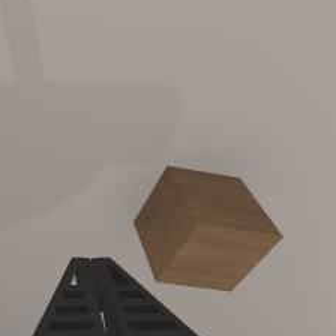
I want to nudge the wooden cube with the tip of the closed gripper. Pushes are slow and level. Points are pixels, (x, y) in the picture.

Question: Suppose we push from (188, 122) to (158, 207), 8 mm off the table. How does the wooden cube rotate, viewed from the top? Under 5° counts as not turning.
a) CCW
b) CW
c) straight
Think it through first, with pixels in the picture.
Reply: In the picture, it goes mostly down.
The center of mass is at (199, 228). Projected to the push's height, it's at (188, 208).
The push's line passes left of the center of mass.
Pushing down, left of the center of mass, turns it counterclockwise.
Answer: a
